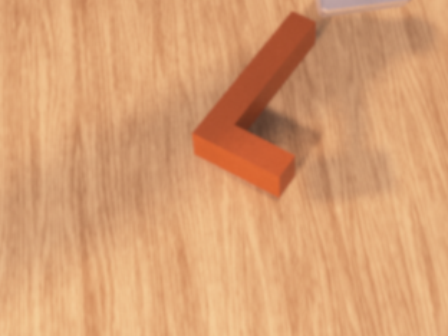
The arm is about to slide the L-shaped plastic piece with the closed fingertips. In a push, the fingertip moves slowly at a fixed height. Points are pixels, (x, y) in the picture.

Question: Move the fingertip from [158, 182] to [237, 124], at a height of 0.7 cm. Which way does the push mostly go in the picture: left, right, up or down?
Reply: right

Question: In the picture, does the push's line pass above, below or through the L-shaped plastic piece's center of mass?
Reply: Through it

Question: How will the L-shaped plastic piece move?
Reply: It slides along with almost no turn.
